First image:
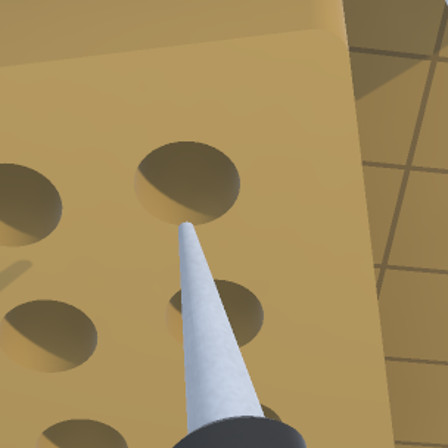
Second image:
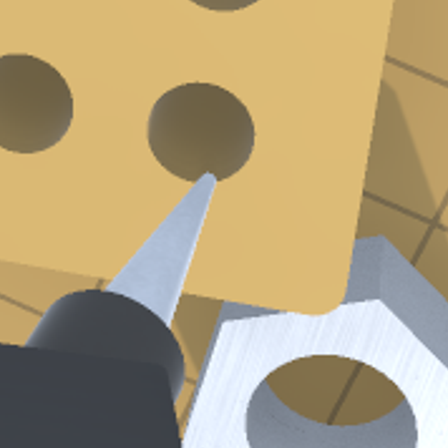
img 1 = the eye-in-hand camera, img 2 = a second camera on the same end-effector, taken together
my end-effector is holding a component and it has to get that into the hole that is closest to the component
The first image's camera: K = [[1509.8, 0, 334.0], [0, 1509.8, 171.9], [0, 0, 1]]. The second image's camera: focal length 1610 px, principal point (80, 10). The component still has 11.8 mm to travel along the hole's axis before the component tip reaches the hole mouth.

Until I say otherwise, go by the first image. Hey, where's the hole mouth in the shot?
(187, 184)

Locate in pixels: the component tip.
(185, 227)

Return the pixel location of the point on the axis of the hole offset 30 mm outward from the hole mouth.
(182, 350)

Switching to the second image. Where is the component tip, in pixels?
(208, 179)

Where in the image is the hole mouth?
(200, 133)

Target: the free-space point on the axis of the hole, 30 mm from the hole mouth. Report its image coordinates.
(163, 242)

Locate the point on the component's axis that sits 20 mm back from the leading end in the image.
(154, 276)

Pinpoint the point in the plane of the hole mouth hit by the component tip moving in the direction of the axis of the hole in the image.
(220, 140)

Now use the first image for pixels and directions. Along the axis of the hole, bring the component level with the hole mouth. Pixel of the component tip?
(187, 167)

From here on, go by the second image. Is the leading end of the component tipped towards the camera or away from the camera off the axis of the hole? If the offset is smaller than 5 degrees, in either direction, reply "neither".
towards

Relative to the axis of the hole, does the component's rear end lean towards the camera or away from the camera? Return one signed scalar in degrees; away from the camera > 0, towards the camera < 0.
9

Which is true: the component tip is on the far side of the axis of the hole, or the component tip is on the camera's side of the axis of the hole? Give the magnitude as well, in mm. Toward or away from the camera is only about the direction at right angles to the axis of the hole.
0.0 mm

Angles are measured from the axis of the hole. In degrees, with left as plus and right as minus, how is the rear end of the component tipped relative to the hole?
+7°

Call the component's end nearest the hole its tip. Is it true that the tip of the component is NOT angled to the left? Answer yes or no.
yes

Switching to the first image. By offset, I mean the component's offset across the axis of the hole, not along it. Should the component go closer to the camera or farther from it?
Farther

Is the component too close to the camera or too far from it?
Too close
